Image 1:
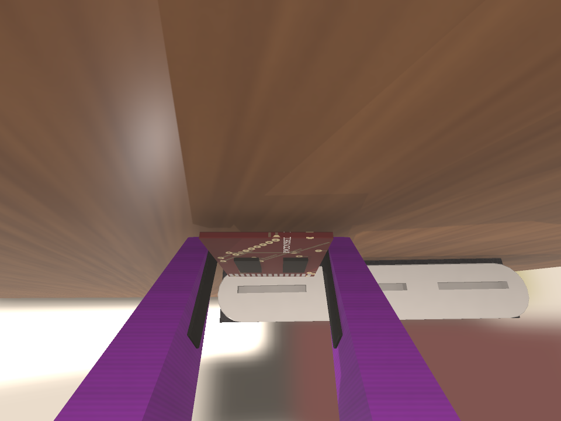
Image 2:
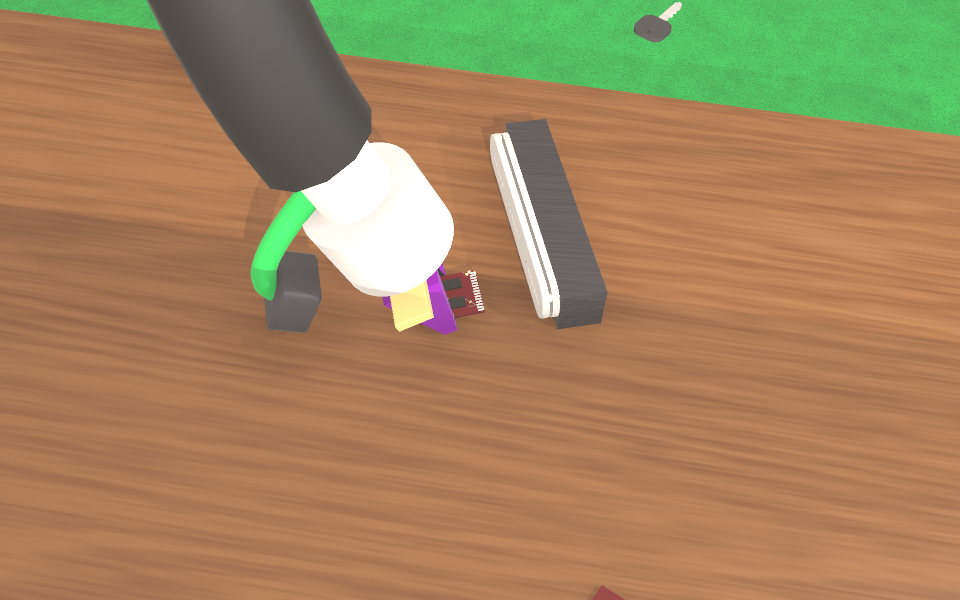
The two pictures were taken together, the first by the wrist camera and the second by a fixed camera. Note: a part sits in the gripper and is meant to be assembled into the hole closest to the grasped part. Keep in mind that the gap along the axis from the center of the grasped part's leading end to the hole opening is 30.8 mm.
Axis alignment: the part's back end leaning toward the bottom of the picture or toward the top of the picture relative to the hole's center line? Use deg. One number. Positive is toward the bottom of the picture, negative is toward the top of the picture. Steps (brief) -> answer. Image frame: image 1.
Leading end at [271, 274]
30 mm back along its center line: [267, 247]
If it were straight, that would be at [265, 261]
The difference has a component of 14.0 px toward the top of the picture
At about 3.83 px/mm, that's 14.0 / 3.83 = 3.7 mm
Its back end leans asin(3.7 / 30) = 7° that way, so its leading end points toward the bottom of the picture
So: -7
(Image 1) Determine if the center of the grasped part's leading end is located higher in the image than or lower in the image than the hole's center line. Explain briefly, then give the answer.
Leading end at [271, 274], hole at [271, 288]
Gap along the axis ≈ 30.8 mm
Pushed straight in, it lands at [274, 281]
Its miss has a component of 7.3 px toward the top of the picture
Scale that way ≈ 2.16 px/mm
Offset = 7.3 / 2.16 = 3.4 mm
So: higher
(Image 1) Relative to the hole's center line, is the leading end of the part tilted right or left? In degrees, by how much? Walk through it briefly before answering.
Leading end at [271, 274]
30 mm back along its center line: [267, 247]
If it were straight, that would be at [265, 261]
The difference has a component of 1.9 px right
At about 3.84 px/mm, that's 1.9 / 3.84 = 0.5 mm
Its back end leans asin(0.5 / 30) = 1° that way, so its leading end points left
So: left, 1 deg
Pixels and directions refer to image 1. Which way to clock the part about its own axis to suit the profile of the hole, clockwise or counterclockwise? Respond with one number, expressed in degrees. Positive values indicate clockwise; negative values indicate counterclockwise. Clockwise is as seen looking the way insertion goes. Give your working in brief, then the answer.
Across its leading end, its midline runs from [229, 274] to [313, 274]
Matched to the hole, that would run from [229, 275] to [313, 273]
So it's rolled about 1° clockwise
So: -1
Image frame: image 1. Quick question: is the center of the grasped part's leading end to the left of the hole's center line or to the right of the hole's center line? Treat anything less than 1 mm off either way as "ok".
right
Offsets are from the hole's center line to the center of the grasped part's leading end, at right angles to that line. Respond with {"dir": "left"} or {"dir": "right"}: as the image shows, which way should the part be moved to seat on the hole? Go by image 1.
{"dir": "left"}
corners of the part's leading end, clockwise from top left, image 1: [229, 272], [313, 272], [313, 276], [228, 276]
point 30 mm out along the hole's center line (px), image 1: [267, 284]
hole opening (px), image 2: [531, 281]
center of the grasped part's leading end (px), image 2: [480, 290]
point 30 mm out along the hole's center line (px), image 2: [482, 288]
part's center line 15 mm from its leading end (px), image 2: [455, 295]
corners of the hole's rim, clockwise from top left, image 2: [525, 259], [538, 301], [538, 305], [525, 262]
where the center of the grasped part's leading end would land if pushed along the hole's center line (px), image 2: [530, 283]
